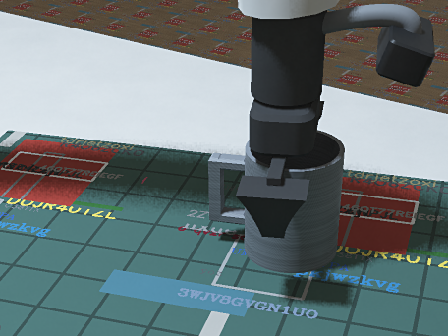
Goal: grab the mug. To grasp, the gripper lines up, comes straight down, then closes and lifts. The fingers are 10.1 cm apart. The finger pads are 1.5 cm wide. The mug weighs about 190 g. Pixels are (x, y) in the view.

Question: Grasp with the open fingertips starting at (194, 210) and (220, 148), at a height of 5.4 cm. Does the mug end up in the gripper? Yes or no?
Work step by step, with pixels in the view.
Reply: Way in: clear.
The fingers overlap it by 2.0 cm from their tips.
Width at the pads: 1.1 cm
Once gripped, the pads press on it head-on.
Weight: about 190 g
Center of mass: (283, 205), 5.6 cm horizontally from the middle of where it's gripped
The pads can hold that.
Answer: Yes
